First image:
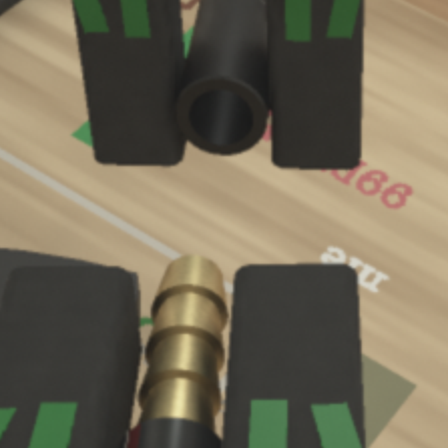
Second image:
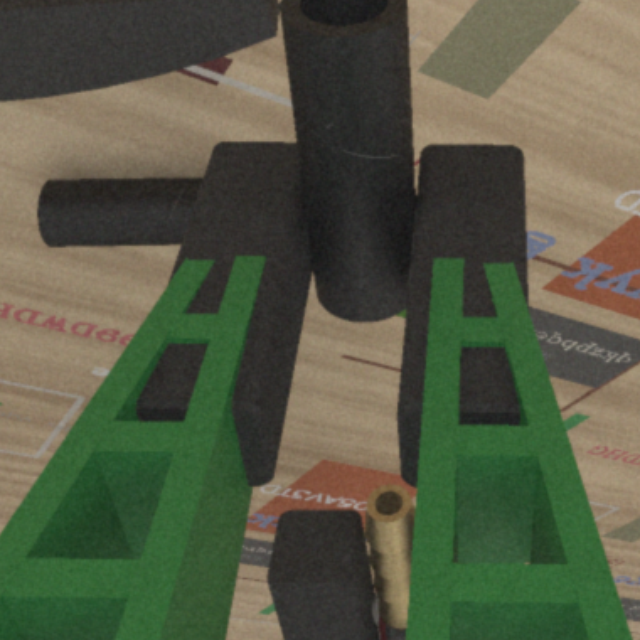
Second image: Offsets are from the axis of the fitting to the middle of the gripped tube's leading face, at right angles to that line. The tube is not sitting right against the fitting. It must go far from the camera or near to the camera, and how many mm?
Near to the camera, by 3 mm.
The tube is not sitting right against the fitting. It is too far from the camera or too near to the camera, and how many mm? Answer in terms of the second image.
Too far from the camera, by 3 mm.
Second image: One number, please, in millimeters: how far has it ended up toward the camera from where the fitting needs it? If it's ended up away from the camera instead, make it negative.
-3 mm
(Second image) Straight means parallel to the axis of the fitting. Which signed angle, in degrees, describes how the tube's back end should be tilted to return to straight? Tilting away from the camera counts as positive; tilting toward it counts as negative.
+1.7°
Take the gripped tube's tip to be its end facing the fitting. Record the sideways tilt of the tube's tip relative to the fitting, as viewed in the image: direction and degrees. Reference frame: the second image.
Left, 2.2°
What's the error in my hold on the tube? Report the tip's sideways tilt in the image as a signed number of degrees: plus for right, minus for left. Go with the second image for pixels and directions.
-2.2°
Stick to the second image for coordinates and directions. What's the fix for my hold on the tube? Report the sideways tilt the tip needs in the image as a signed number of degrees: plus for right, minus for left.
2.2°
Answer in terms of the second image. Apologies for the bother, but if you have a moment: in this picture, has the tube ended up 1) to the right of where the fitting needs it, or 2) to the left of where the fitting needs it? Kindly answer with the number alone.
1
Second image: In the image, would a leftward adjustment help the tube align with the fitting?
Yes
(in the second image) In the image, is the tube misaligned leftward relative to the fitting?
No
